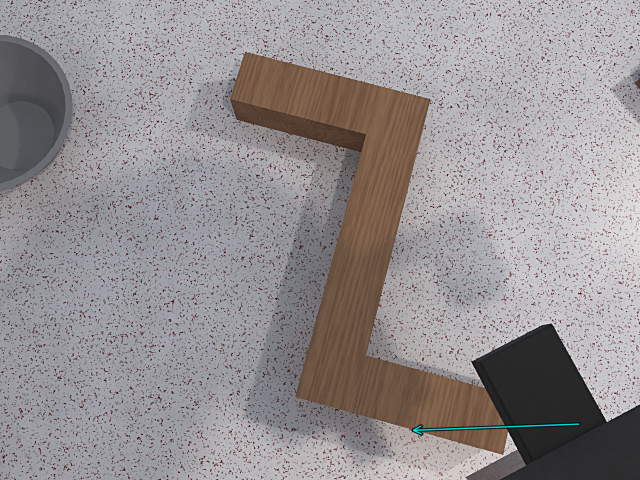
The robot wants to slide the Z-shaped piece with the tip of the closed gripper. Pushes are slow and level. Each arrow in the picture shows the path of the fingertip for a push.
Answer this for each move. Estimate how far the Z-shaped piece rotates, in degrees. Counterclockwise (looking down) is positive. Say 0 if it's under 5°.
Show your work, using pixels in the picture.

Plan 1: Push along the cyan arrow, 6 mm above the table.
Center of mass: (363, 246)
Path: (579, 424) to (413, 430)
Looking along the push, its line passes 95 mm left of the center of mass.
Pushing on the left turns it clockwise.
Answer: -18
